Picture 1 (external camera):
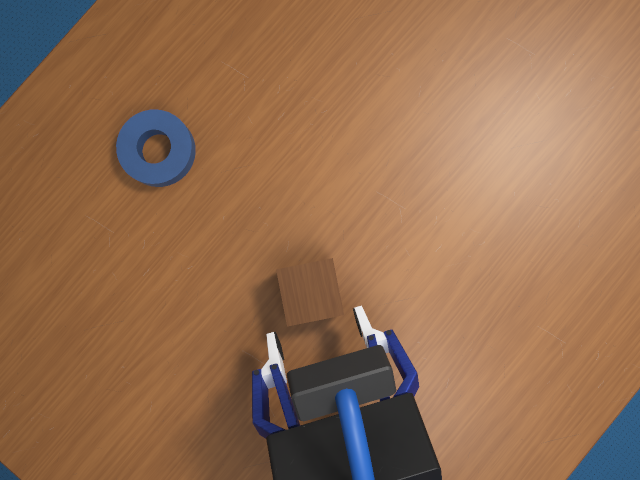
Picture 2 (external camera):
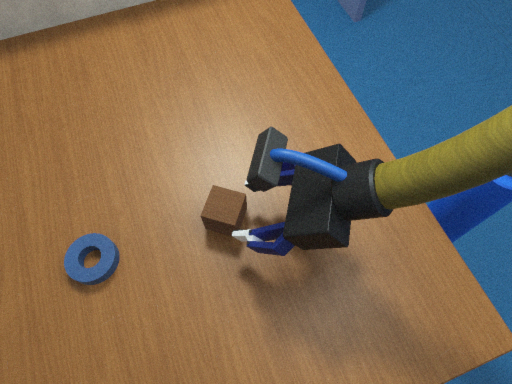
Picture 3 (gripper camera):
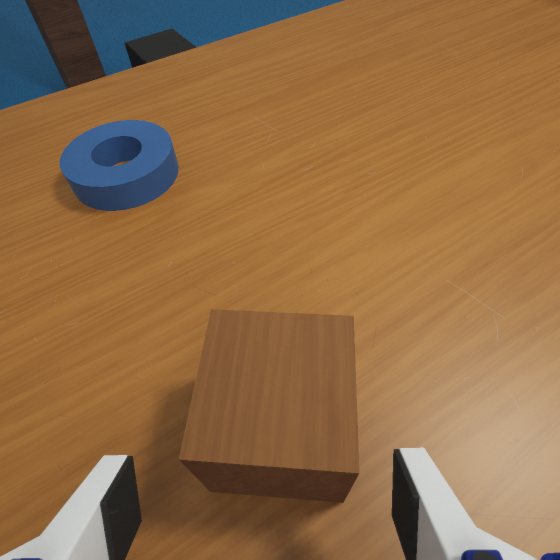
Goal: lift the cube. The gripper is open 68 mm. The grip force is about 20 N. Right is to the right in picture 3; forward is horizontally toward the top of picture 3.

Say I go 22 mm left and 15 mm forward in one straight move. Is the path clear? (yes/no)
no
